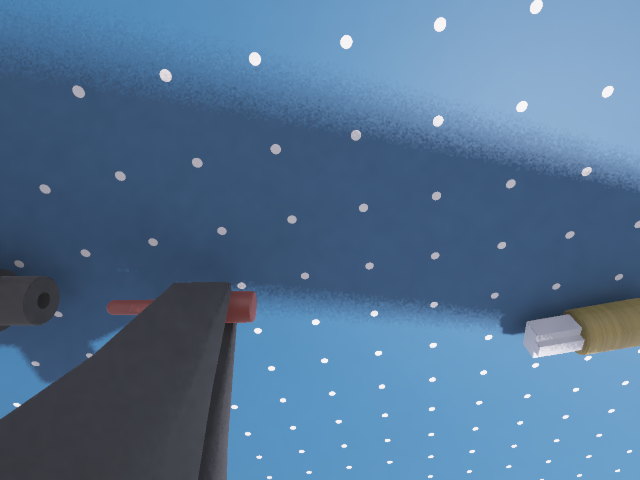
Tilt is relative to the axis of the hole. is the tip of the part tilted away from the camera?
yes
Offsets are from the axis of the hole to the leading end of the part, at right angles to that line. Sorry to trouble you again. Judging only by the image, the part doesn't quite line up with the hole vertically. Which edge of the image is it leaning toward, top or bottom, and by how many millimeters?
Bottom, 2 mm
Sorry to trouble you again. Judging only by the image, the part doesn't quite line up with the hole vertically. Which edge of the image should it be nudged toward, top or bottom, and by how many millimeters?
Top, 2 mm
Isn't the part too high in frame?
No
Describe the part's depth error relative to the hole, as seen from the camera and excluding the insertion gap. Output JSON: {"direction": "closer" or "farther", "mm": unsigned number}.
{"direction": "farther", "mm": 2}
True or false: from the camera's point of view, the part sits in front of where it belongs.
False
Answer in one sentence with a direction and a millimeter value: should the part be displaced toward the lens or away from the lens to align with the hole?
It should be displaced 2 mm toward the lens.
